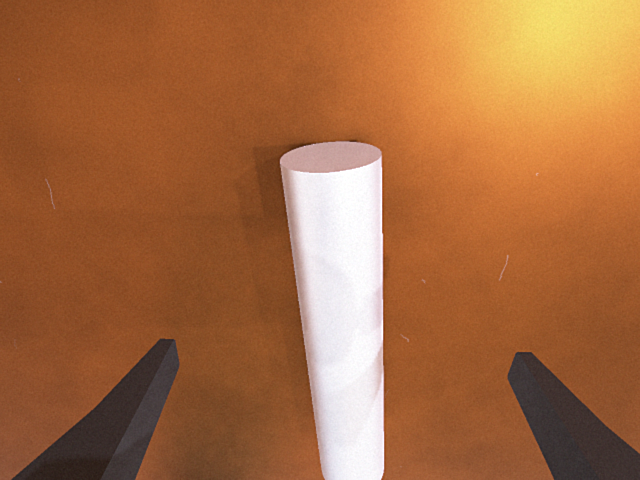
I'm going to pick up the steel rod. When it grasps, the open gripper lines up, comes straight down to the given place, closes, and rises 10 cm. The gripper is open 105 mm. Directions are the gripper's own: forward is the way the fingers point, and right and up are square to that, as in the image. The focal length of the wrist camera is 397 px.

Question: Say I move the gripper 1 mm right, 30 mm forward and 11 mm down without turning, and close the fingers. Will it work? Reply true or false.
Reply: false
